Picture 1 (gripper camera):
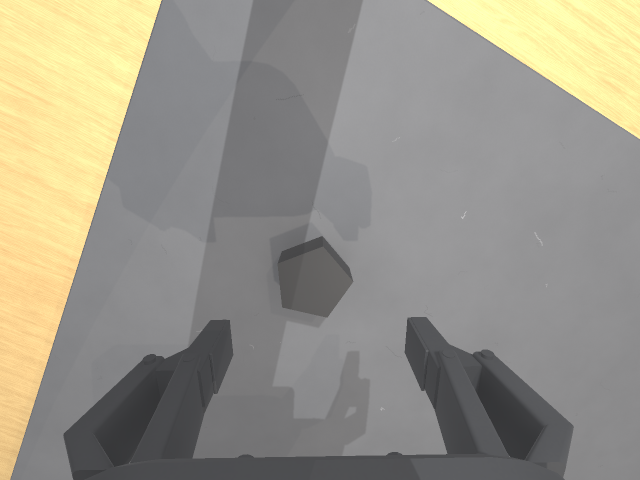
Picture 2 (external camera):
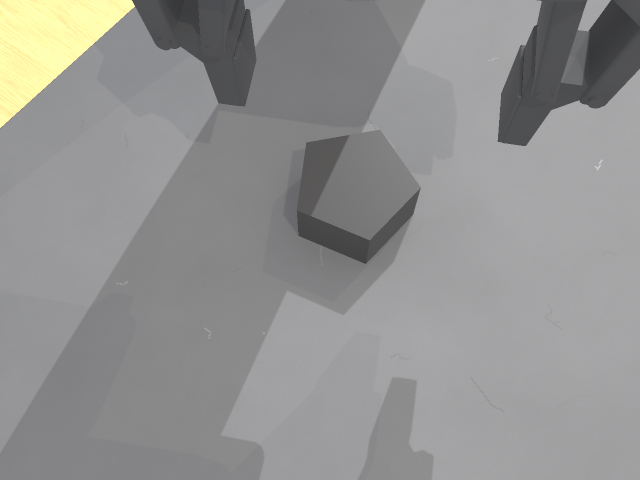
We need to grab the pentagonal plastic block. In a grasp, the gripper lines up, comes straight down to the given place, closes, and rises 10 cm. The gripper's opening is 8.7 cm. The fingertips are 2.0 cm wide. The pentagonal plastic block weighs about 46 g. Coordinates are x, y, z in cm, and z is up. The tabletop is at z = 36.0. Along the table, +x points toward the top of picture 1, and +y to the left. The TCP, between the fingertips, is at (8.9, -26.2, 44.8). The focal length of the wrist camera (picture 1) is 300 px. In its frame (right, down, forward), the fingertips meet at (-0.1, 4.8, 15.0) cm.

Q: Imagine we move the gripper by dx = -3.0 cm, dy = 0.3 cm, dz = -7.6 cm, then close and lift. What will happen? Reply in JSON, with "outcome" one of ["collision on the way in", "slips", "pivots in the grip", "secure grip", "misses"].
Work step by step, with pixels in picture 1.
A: Open fingertips: (258, 313) and (371, 311)
Their height above the table: 1.2 cm
Way in: clear.
The fingers overlap it by 1.5 cm from their tips.
They meet a corner or a slope.
That's too steep for friction to hold.
Answer: {"outcome": "slips"}

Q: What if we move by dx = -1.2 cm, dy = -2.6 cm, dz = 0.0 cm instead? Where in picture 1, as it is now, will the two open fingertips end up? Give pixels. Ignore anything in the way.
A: (285, 357) and (454, 355)

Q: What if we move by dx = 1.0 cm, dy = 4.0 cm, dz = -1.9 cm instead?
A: (167, 302) and (325, 300)

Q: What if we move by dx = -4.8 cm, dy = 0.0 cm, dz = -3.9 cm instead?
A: (253, 365) and (383, 363)
